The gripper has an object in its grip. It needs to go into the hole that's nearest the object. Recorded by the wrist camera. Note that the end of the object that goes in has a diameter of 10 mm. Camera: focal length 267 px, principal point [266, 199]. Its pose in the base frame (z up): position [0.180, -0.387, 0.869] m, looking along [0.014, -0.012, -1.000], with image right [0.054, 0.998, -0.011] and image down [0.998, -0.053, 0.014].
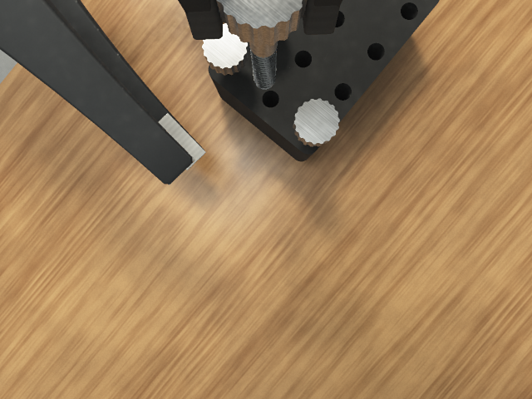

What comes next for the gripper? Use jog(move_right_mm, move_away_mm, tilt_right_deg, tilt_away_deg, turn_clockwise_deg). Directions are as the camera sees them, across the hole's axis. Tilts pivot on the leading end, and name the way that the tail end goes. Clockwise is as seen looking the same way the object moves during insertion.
jog(3.0, 6.0, 0, 0, 0)

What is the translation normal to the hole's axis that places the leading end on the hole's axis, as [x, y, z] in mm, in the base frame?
[-5.8, 3.2, 0.0]

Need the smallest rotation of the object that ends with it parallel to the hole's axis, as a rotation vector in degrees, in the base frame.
[0, 0, 0]

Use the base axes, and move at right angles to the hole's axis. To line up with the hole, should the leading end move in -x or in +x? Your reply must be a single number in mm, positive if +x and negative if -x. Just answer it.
-5.8

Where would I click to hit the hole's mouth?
[270, 99]

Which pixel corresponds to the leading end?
[264, 79]

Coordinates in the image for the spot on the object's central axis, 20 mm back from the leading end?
[263, 56]

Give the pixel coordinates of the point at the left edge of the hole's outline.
[262, 99]

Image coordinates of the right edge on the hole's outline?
[279, 98]

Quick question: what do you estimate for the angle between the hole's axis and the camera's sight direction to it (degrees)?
19.8

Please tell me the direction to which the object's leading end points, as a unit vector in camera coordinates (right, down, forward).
[0.01, -0.02, 1.00]

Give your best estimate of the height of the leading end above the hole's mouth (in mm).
41.6

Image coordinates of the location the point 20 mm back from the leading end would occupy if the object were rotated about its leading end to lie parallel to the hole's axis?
[263, 56]

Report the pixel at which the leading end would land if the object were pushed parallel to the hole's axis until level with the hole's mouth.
[265, 109]
